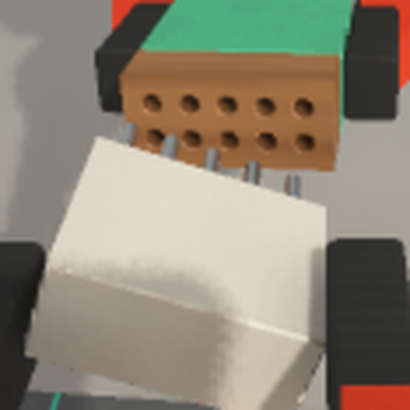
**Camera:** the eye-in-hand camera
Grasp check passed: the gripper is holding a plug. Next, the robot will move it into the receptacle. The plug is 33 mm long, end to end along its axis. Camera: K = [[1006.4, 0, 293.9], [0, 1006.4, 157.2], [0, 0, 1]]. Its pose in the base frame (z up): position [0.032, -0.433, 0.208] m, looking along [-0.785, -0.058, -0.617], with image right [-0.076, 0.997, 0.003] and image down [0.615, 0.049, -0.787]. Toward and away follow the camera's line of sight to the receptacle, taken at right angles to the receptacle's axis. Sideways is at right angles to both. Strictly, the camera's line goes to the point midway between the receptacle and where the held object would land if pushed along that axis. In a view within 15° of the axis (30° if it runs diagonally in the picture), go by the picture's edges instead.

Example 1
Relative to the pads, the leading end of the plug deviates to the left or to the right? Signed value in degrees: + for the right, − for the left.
0
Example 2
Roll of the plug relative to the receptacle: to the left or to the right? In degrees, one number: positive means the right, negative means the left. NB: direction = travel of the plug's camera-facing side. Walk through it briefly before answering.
Across its leading end, its midline runs from (117, 145) to (293, 199)
Matched to the receptacle, that would run from (115, 174) to (298, 171)
So it's rolled about 21° to the right
Final answer: 21
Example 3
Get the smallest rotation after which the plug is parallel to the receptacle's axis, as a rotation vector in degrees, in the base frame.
[1, -2, -6]
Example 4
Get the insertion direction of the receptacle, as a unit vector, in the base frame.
[-0.98, 0.05, -0.19]
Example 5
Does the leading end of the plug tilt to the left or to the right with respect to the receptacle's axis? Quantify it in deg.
Left, 6 degrees
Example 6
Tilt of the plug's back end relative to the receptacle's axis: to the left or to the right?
Right
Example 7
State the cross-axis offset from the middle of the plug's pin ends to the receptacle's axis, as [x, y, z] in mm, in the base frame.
[0.0, 0.0, 0.0]
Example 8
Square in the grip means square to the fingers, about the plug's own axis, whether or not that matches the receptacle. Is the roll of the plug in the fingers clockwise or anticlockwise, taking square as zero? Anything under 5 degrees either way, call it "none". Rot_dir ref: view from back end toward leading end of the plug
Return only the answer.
Clockwise
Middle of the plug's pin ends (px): (206, 172)
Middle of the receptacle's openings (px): (227, 124)
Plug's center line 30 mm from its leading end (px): (177, 331)
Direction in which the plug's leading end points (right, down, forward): [0.02, -0.49, 0.87]
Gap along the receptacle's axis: 13.9 mm
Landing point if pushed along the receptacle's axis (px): (227, 124)
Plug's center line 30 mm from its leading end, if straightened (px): (142, 321)
